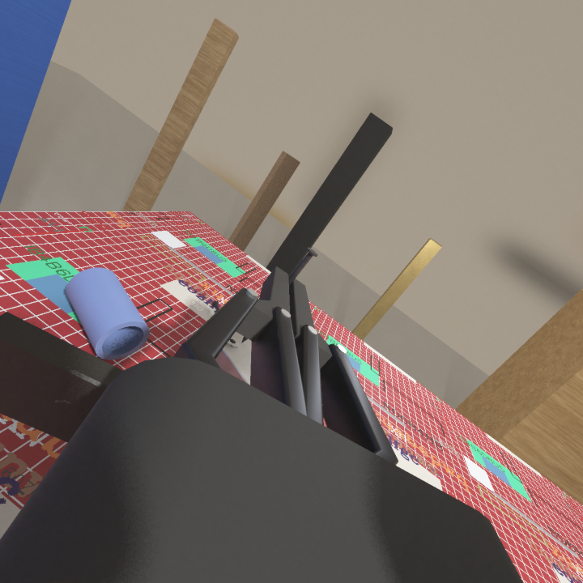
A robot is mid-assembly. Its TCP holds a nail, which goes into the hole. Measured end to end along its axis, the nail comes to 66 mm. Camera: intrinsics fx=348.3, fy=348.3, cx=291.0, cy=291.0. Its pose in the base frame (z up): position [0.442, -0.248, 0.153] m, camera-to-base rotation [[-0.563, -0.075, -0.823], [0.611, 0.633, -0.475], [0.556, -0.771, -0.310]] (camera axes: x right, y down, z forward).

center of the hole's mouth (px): (232, 341)
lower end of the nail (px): (241, 342)
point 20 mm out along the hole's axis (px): (250, 315)
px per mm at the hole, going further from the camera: 0.9
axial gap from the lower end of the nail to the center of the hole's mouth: 6.2 mm
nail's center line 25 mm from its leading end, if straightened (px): (265, 309)
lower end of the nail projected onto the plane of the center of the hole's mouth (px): (236, 350)
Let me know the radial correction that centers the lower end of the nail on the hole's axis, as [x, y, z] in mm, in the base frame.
[-2.9, -7.5, 0.0]
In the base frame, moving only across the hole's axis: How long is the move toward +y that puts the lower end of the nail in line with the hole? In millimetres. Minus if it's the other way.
-7.5
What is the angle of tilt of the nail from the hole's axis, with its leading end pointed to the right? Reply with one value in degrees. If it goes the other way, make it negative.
-2
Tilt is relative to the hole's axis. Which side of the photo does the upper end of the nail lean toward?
The right.
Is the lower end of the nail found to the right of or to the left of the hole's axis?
right
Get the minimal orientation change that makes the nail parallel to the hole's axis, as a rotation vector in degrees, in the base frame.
[2, 1, 0]
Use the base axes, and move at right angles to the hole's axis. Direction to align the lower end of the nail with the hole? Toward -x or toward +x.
-x
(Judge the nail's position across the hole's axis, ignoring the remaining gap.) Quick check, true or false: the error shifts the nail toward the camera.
True
